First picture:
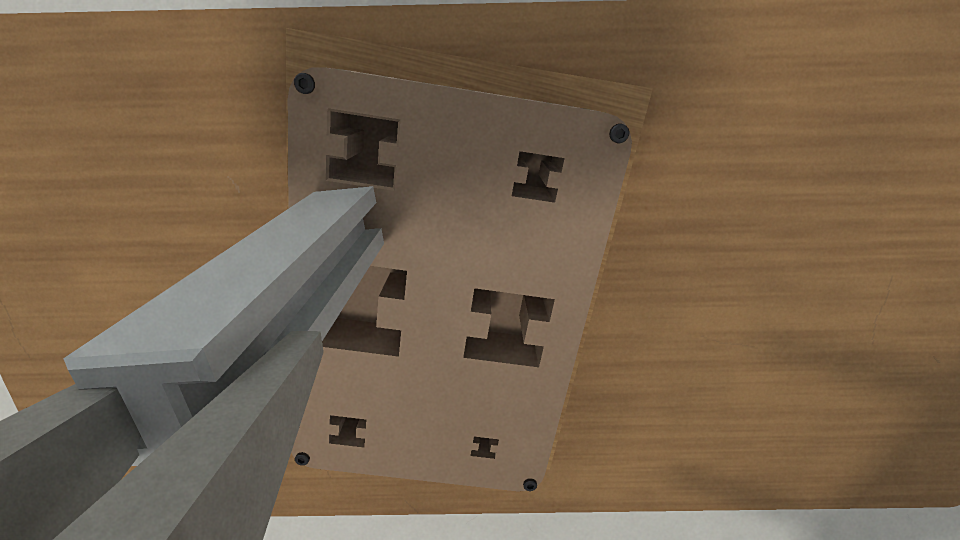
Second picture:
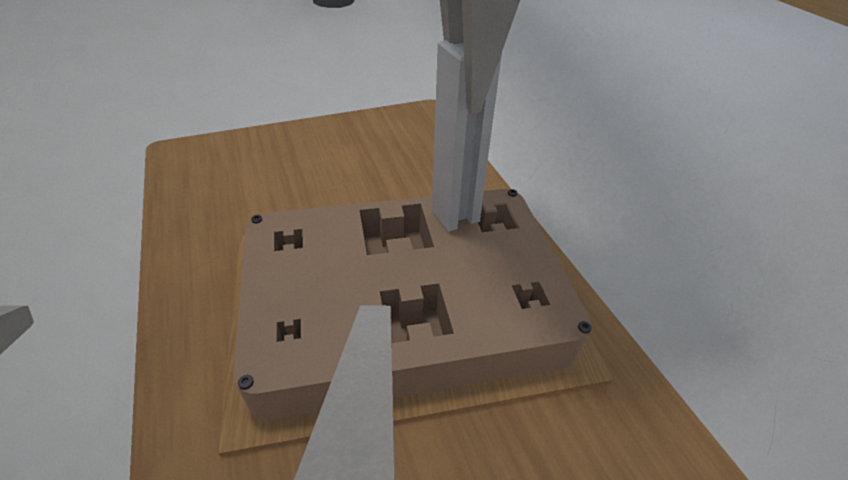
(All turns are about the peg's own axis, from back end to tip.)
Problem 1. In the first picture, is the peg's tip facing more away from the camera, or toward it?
away

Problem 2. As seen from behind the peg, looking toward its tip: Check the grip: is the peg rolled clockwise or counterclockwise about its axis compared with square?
counterclockwise
